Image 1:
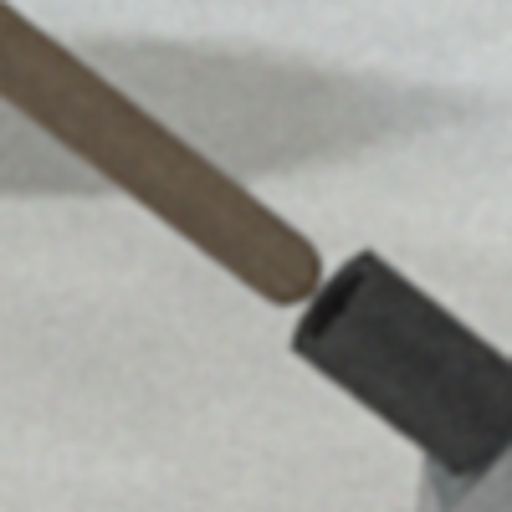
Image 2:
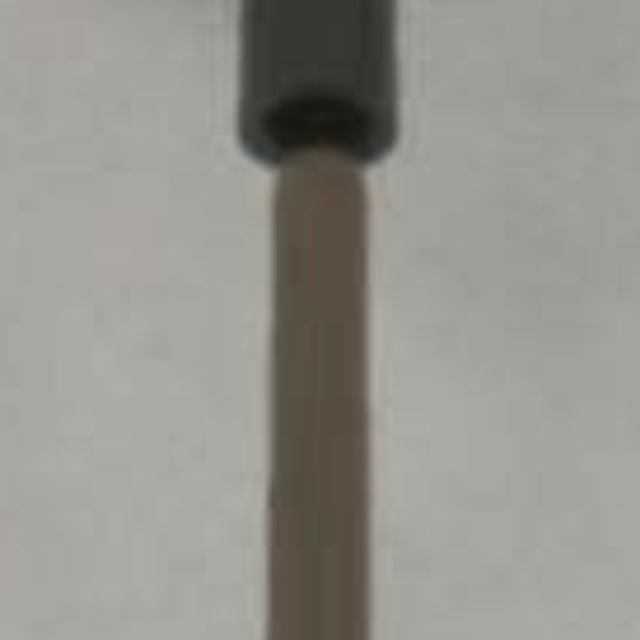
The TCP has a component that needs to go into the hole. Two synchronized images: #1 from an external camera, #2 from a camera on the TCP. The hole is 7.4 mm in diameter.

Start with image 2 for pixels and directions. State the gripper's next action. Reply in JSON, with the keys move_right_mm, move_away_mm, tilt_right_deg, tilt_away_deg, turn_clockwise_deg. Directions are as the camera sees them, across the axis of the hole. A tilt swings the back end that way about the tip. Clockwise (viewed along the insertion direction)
{"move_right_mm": -0.2, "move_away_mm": -0.2, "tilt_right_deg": 0, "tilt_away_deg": 0, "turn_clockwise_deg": 0}
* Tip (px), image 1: (314, 290)
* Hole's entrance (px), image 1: (332, 301)
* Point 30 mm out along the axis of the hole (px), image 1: (54, 85)
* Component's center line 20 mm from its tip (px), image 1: (130, 148)
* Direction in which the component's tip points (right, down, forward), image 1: [0.75, 0.56, 0.35]
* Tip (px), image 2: (320, 156)
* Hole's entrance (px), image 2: (317, 132)
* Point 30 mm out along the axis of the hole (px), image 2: (317, 527)
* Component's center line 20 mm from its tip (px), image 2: (319, 414)
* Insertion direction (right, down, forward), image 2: [0.00, -0.88, 0.48]
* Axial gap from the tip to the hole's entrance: 2 mm
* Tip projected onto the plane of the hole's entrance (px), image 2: (320, 133)
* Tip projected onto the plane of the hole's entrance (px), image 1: (330, 303)
